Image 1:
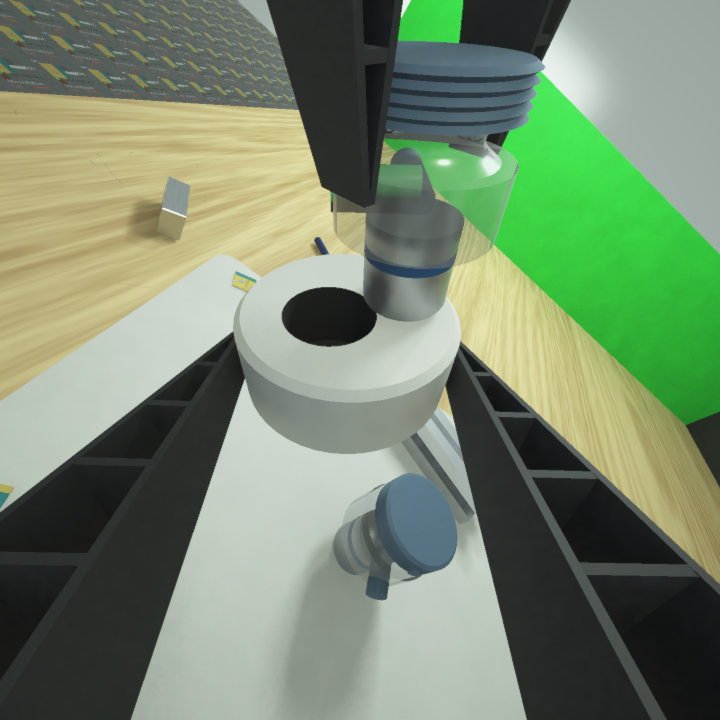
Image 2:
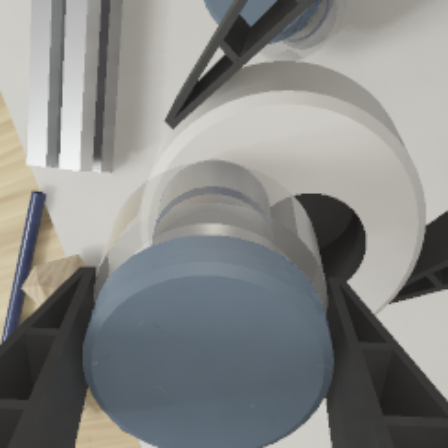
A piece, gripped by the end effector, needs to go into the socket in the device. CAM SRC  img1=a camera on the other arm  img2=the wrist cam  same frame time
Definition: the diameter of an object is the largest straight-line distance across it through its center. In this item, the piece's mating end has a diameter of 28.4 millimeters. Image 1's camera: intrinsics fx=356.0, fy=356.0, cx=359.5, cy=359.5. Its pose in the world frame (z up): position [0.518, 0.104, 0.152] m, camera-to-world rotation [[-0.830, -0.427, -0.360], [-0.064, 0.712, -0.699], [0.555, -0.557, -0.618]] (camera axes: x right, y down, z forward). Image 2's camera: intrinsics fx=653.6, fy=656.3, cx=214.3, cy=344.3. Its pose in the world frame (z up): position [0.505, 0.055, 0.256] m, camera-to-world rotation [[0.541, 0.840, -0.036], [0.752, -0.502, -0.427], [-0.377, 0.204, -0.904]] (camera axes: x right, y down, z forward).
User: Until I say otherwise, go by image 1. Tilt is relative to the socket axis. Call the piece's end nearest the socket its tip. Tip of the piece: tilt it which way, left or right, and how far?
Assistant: 2° to the left
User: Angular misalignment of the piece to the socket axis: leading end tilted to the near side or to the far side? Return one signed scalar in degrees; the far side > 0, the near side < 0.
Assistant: 1
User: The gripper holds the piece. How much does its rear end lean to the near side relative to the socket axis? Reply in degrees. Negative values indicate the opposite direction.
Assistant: 1
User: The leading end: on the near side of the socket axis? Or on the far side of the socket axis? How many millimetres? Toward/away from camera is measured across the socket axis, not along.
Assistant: 11.7 mm to the far side
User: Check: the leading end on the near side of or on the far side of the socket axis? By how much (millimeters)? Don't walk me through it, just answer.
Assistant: 11.7 mm to the far side
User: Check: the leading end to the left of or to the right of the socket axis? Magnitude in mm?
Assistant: 24.3 mm right
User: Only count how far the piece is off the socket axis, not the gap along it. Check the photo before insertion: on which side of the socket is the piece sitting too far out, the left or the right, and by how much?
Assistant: The right, 24.3 mm
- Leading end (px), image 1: [403, 296]
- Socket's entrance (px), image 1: [329, 314]
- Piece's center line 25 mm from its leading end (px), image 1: [413, 227]
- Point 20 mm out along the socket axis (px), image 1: [329, 259]
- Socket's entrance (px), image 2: [307, 247]
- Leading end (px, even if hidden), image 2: [214, 210]
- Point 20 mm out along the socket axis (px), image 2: [312, 287]
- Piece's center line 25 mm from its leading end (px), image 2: [212, 260]
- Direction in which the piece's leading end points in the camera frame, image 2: [0.02, -0.61, 0.79]
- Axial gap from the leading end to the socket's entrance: 1.3 mm
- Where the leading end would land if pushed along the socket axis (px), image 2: [215, 208]
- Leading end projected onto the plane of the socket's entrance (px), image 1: [402, 299]
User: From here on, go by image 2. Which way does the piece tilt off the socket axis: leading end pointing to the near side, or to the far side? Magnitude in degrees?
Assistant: 1° to the near side
